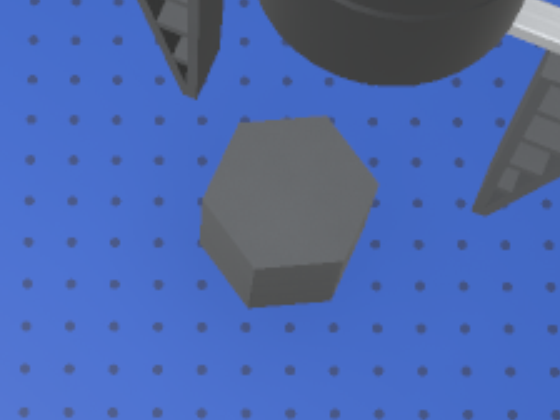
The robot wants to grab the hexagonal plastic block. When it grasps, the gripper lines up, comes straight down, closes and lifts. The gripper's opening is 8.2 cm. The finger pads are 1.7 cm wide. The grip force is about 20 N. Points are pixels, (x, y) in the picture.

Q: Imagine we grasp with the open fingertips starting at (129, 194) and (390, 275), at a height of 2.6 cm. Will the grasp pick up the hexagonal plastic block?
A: Yes.
